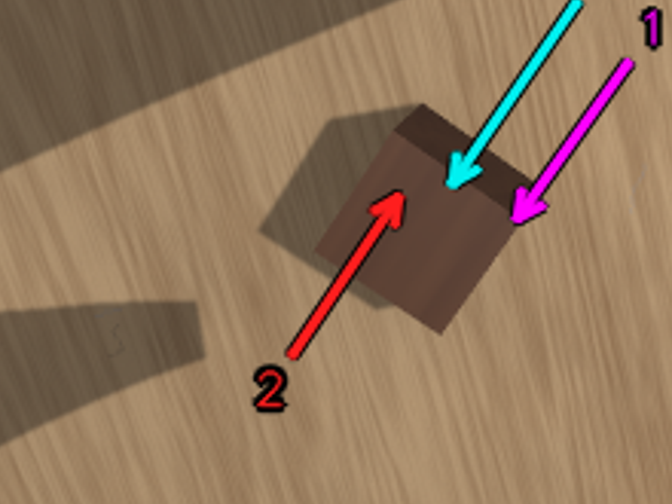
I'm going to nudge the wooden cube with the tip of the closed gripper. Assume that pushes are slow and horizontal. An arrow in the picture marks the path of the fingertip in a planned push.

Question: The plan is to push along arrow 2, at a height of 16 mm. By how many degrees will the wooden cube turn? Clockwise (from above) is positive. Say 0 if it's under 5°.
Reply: 39
